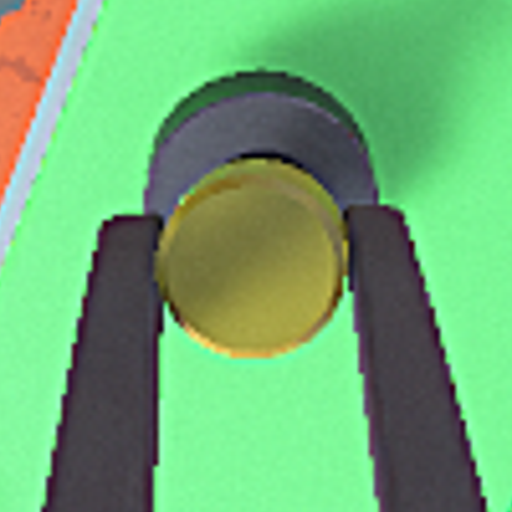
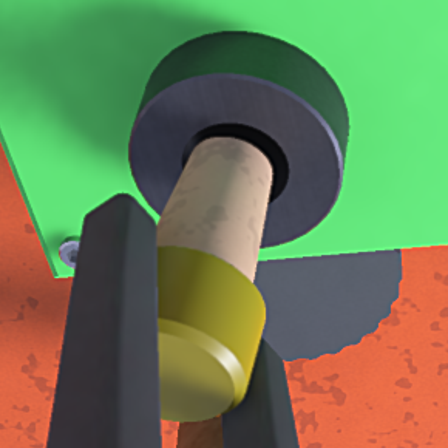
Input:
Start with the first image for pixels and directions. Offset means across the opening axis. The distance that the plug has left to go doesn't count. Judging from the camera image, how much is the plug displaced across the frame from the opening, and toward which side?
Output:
0.7 mm toward the right
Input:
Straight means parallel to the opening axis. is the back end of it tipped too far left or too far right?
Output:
left
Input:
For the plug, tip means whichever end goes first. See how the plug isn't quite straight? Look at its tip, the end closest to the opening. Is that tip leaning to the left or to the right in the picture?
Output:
Right
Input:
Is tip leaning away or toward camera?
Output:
away
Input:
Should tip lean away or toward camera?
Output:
toward
